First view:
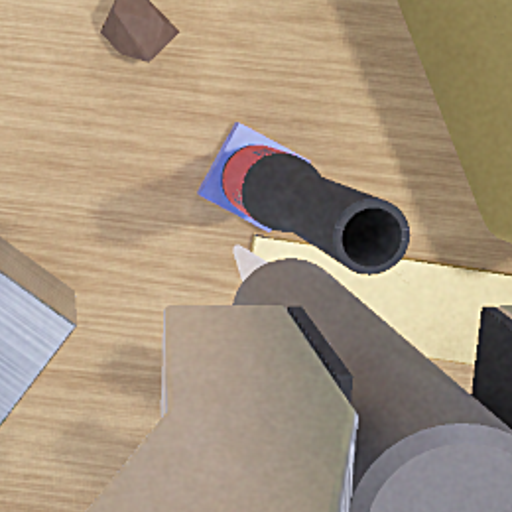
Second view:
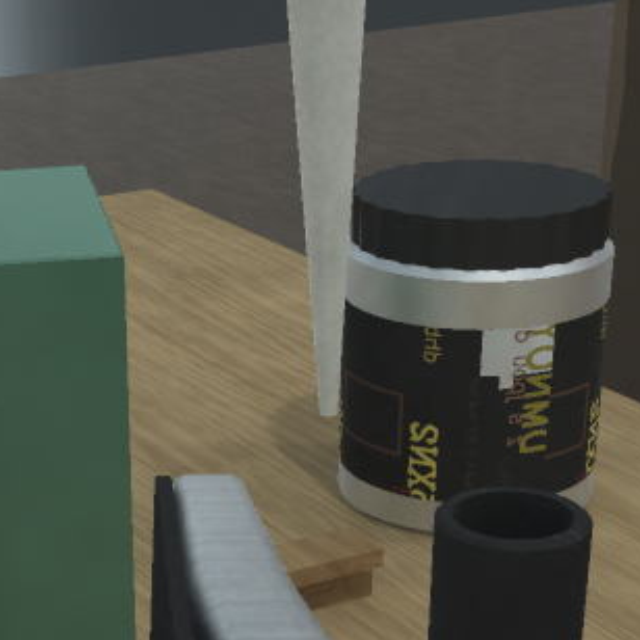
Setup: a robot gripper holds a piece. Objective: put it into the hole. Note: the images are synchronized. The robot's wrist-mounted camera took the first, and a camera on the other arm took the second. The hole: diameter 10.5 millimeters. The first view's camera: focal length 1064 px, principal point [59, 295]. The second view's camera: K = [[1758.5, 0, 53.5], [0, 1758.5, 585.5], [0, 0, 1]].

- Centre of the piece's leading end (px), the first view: [237, 249]
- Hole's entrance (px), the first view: [371, 237]
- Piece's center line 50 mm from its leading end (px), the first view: [287, 312]
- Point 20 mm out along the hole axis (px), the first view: [408, 256]
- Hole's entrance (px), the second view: [513, 514]
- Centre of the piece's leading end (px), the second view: [328, 413]
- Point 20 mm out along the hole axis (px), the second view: [528, 294]
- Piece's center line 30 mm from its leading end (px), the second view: [326, 98]
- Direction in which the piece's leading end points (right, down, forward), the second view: [0.07, 0.91, 0.40]
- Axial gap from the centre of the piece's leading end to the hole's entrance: 2.8 mm
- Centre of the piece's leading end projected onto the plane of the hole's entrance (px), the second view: [327, 440]
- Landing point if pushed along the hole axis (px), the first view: [235, 247]

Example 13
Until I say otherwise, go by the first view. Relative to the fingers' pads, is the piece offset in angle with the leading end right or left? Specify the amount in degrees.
Right, 2 degrees

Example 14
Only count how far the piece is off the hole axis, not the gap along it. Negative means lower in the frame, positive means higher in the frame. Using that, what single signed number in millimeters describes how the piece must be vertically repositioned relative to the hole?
+1.7 mm

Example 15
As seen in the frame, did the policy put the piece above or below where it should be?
Below

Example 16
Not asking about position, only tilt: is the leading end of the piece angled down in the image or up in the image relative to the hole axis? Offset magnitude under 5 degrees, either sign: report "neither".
neither

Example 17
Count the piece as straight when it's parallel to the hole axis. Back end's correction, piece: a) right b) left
a

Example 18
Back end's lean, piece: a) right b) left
b

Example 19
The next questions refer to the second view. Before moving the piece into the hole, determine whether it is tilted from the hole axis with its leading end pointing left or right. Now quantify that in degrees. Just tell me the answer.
Right, 2 degrees

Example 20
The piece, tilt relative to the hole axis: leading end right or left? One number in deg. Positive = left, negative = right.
-2
